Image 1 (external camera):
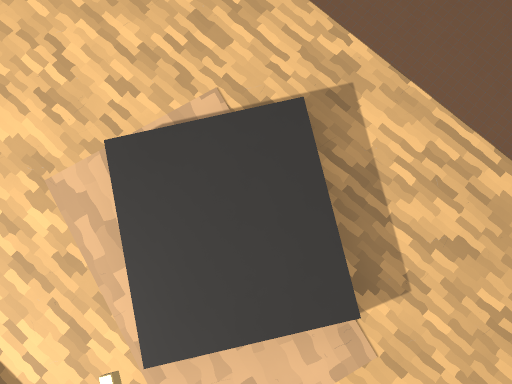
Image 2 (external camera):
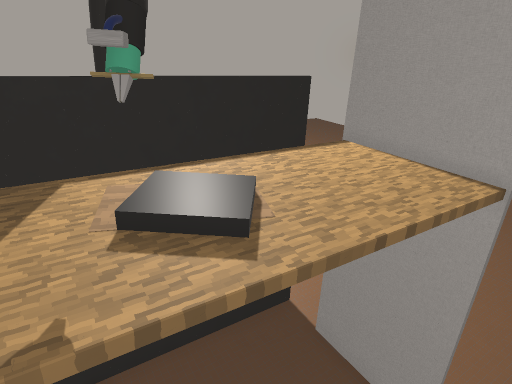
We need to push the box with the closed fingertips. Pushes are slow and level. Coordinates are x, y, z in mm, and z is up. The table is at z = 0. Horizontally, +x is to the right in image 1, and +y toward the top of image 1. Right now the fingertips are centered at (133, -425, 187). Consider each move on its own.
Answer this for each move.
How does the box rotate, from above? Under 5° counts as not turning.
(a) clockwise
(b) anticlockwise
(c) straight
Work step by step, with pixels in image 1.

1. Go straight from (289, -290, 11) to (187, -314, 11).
Center of mass: (228, 228)
Path: (378, 242) to (274, 266)
Looking along the push, its line passes 46 mm left of the center of mass.
Pushing on the left turns it clockwise.
Answer: a

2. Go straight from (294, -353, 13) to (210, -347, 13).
Center of mass: (228, 228)
Path: (386, 307) to (299, 301)
Looking along the push, its line passes 66 mm left of the center of mass.
Pushing on the left turns it clockwise.
Answer: a

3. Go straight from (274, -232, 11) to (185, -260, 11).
Center of mass: (228, 228)
Path: (361, 183) to (272, 211)
Looking along the push, its line passes 3 mm right of the center of mass.
That leaves almost no lever to turn it.
Answer: c

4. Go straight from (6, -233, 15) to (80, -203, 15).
Center of mass: (228, 228)
Path: (94, 184) to (168, 155)
Looking along the push, its line passes 92 mm left of the center of mass.
Pushing on the left turns it clockwise.
Answer: a

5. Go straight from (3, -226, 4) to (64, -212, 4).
Center of mass: (228, 228)
Path: (95, 180) to (155, 167)
Looking along the push, its line passes 80 mm left of the center of mass.
Pushing on the left turns it clockwise.
Answer: a

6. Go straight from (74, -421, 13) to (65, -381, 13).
Center of mass: (228, 228)
Path: (155, 382) to (147, 337)
Looking along the push, its line passes 98 mm left of the center of mass.
Pushing on the left turns it clockwise.
Answer: a
